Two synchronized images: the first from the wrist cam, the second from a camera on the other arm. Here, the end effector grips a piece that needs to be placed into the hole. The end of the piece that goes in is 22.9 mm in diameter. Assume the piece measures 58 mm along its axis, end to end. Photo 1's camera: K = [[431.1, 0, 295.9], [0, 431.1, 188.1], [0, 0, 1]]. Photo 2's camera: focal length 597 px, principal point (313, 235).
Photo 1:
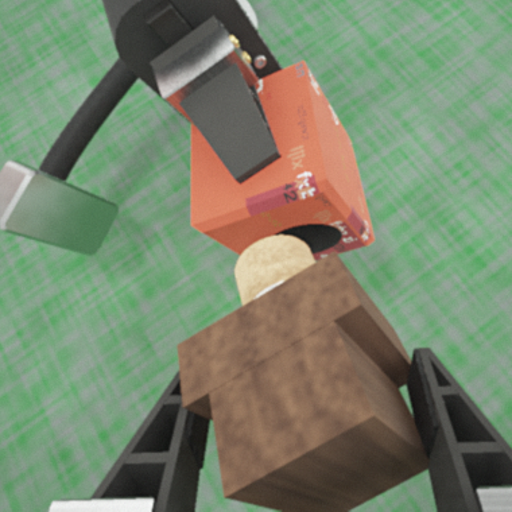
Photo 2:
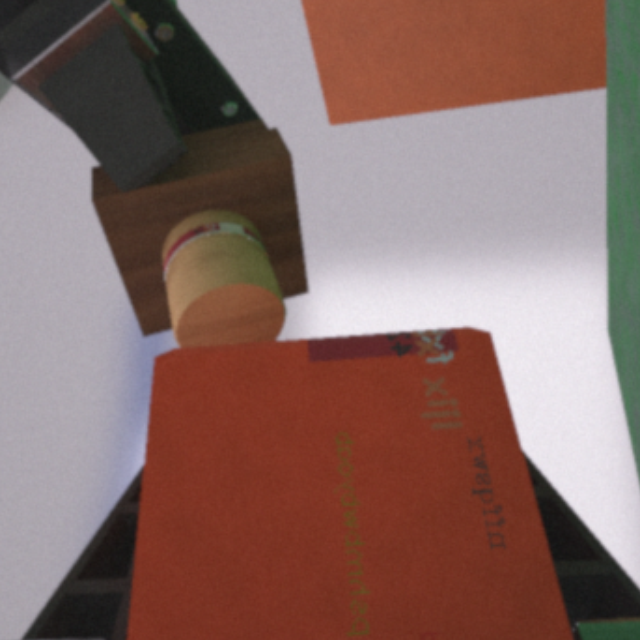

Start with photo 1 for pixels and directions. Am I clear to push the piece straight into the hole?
Not yet. Swing the piece's tail end 11 degrees to the left and 19 degrees away from the viewer, pivoting on its tip. Shift the piece 11 mm to the right and 18 mm away from the viewer. Then push it straight in.
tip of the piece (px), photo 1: (273, 262)
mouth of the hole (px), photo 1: (305, 240)
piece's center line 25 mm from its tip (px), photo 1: (297, 335)
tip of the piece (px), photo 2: (232, 326)
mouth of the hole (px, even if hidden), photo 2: (344, 391)
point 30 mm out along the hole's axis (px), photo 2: (331, 260)
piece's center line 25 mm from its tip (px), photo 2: (213, 252)
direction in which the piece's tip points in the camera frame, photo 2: [0.28, 0.57, -0.78]
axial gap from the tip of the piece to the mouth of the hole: 14 mm
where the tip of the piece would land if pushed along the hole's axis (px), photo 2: (231, 393)
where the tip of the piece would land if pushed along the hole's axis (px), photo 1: (268, 221)
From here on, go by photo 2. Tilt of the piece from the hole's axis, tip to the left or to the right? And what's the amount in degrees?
right, 12 degrees
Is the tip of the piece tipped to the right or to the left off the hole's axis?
right
